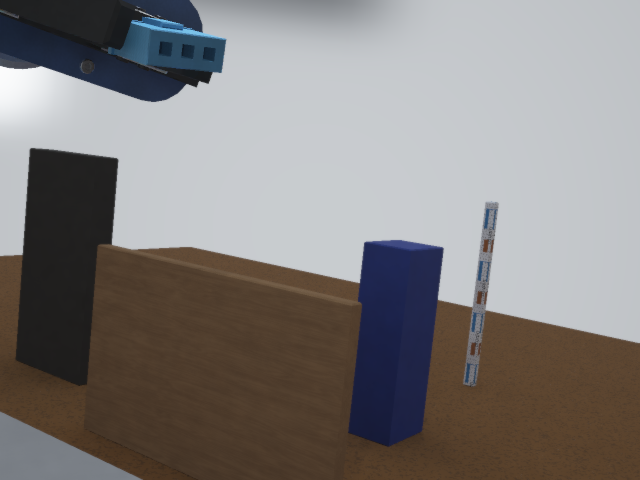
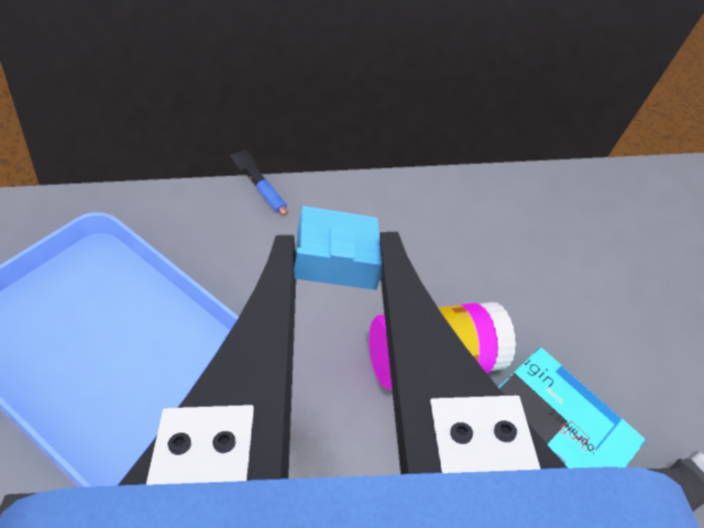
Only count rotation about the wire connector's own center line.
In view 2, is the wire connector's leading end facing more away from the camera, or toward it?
away
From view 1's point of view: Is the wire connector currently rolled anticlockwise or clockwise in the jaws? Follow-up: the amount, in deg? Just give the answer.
anticlockwise, 13°
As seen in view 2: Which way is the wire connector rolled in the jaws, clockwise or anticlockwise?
clockwise
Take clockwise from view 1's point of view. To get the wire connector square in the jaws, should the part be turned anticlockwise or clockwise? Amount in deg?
clockwise, 13°
